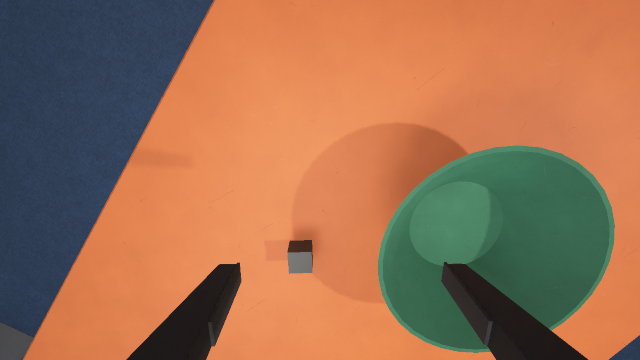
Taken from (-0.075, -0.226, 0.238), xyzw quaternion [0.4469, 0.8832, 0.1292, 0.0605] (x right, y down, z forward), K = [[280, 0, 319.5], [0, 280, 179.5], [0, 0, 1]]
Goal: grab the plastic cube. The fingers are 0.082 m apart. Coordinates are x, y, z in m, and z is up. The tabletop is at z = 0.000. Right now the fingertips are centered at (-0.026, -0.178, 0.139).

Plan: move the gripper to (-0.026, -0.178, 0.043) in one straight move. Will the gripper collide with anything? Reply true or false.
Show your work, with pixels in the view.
Path of the gripper's tip: (341, 271) to (330, 193)
Height above the table: 0.139 m to 0.043 m
After 0.078 m, a finger hits the bowl at (397, 208).
Answer: true
